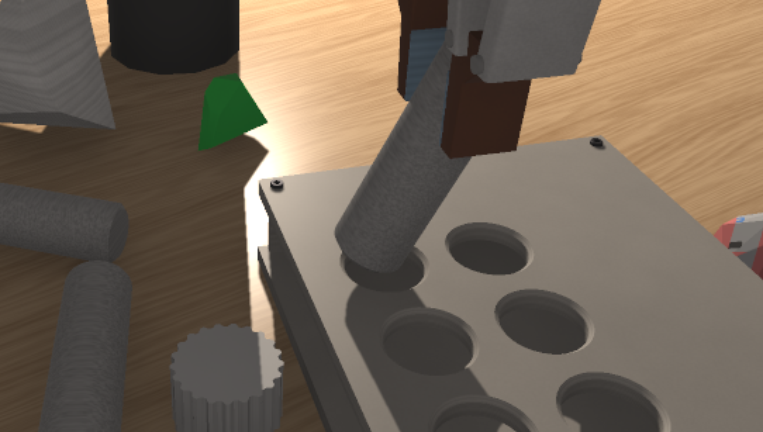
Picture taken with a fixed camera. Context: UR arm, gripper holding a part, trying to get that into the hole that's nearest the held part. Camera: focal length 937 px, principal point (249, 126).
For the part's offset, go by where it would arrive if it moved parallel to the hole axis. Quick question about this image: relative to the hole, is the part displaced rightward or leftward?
It's displaced leftward.
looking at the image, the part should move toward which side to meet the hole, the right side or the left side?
the right side
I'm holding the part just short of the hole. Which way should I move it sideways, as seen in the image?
Right.
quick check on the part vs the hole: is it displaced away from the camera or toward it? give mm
toward the camera, 2.6 mm
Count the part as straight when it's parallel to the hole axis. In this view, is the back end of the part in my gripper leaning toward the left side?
No
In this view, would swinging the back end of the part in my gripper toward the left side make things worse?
No
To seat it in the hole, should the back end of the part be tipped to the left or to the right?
left
